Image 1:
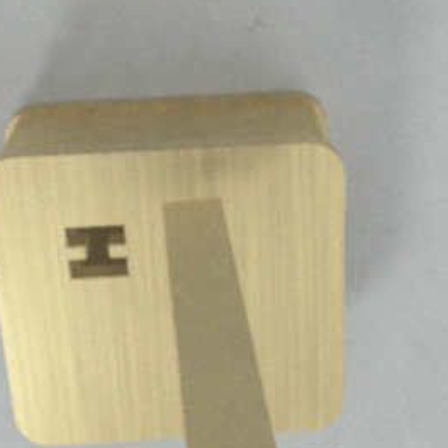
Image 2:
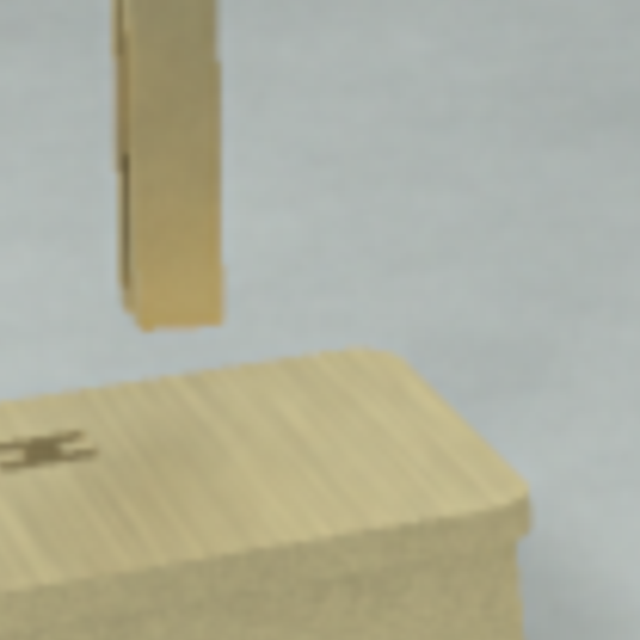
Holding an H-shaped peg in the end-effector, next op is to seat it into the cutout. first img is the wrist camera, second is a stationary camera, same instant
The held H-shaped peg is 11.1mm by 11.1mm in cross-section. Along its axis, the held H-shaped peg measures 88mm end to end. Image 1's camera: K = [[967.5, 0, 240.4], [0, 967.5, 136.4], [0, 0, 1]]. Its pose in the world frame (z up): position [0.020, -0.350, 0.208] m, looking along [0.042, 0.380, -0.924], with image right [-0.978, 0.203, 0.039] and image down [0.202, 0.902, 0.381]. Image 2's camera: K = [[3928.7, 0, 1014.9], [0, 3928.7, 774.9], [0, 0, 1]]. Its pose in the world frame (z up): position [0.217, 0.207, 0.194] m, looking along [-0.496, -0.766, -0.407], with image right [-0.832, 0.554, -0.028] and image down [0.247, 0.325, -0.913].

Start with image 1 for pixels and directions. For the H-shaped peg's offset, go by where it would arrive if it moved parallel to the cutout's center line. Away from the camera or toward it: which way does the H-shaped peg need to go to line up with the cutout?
away
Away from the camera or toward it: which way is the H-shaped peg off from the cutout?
toward
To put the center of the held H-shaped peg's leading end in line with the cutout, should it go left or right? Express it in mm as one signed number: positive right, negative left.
-18.2
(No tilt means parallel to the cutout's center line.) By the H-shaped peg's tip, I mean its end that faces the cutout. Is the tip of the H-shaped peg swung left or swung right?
It's swung left.
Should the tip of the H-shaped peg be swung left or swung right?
It should be swung right.
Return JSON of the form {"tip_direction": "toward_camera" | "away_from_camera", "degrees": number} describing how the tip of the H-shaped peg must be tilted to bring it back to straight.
{"tip_direction": "away_from_camera", "degrees": 2}
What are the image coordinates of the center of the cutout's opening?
(97, 252)
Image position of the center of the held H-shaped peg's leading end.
(193, 224)
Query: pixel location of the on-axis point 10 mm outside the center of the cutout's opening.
(92, 277)
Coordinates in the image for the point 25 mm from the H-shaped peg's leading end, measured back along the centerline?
(205, 298)
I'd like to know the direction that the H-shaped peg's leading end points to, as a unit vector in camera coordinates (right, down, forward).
[-0.12, -0.42, 0.90]
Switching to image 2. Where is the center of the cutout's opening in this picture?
(41, 449)
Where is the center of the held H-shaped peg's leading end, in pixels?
(171, 317)
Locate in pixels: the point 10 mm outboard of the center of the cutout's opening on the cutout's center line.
(31, 374)
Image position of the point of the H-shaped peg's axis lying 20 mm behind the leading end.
(168, 167)
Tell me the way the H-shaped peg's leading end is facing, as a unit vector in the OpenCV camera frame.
[-0.07, 0.91, 0.42]
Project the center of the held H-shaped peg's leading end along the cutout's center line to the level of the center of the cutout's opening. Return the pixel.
(181, 399)
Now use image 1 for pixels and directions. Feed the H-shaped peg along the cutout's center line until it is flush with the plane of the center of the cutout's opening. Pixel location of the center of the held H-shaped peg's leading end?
(193, 198)
